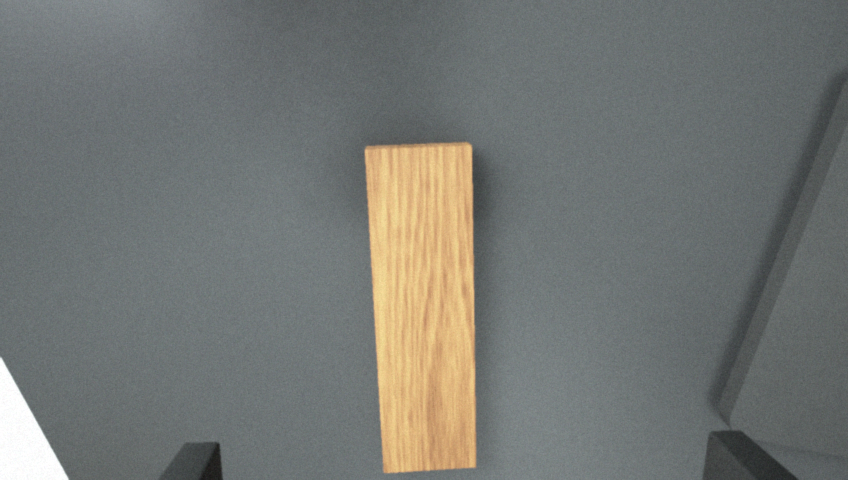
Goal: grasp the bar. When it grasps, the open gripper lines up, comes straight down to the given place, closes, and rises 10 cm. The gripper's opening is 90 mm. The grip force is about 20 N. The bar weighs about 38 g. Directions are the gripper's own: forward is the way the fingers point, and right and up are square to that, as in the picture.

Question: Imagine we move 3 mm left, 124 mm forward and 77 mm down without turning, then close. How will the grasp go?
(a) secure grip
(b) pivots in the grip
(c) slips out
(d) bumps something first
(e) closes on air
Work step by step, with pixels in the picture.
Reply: Open fingertips: (310, 451) and (524, 446)
Their height above the table: 5 mm
Way in: clear.
The fingers overlap it by 8 mm from their tips.
Width at the pads: 37 mm
Once gripped, the pads press on it head-on.
Weight: about 38 g
Center of mass: (423, 314), 61 mm horizontally from the middle of where it's gripped
The pads can hold that.
Answer: a
